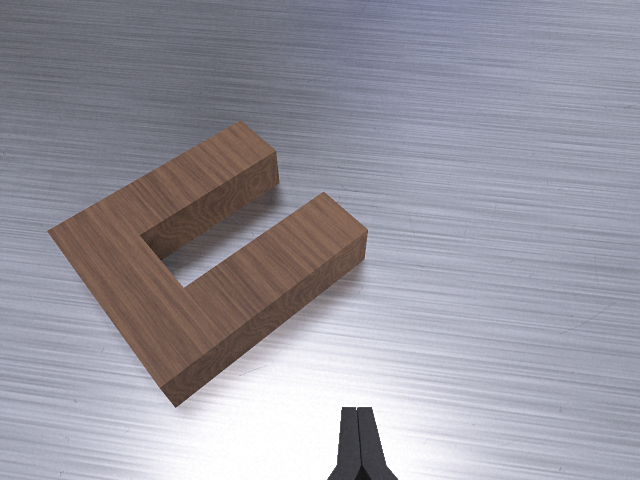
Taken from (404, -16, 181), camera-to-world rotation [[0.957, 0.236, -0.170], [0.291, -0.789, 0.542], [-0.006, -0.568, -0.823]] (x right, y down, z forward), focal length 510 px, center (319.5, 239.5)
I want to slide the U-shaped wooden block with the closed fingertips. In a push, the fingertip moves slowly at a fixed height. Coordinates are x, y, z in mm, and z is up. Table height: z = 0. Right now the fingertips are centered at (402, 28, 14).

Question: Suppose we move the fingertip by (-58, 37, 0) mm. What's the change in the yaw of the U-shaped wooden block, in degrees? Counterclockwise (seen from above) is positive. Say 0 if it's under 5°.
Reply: 0

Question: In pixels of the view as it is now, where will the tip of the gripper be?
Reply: (231, 282)
